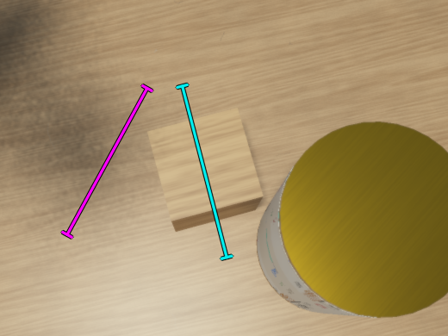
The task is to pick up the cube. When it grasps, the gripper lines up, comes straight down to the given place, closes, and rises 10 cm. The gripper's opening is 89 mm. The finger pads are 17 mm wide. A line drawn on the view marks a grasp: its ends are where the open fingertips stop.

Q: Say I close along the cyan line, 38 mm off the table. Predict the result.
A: It's held firmly, and lifts cleanly.
